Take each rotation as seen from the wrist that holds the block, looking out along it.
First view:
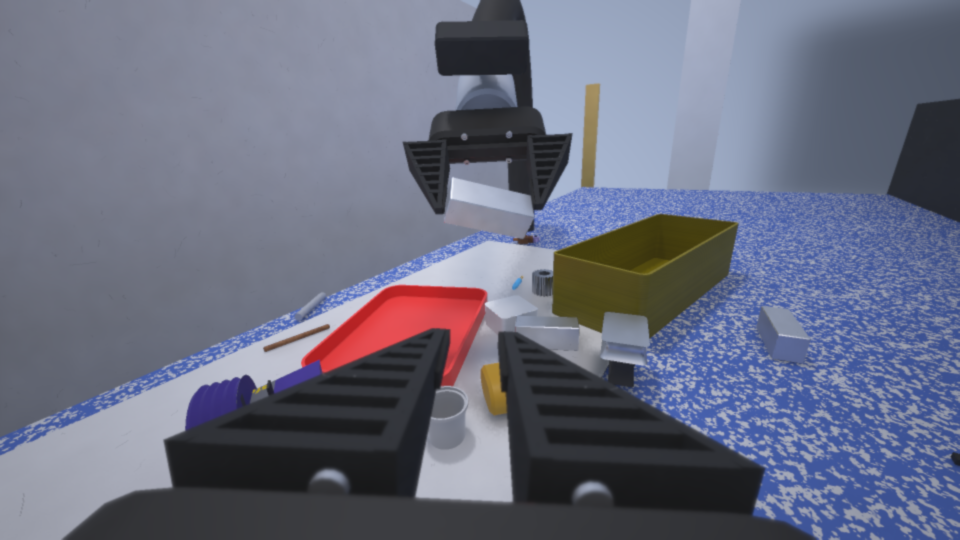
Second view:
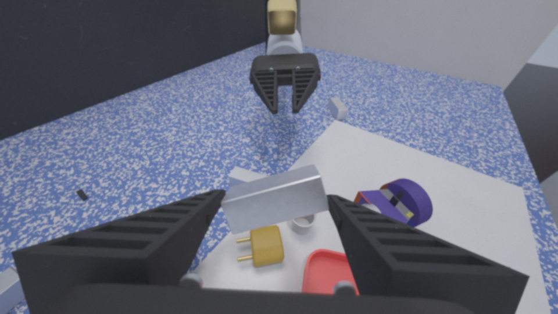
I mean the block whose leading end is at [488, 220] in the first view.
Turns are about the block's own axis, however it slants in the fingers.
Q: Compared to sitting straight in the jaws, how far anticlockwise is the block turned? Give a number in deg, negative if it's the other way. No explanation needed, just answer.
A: 19
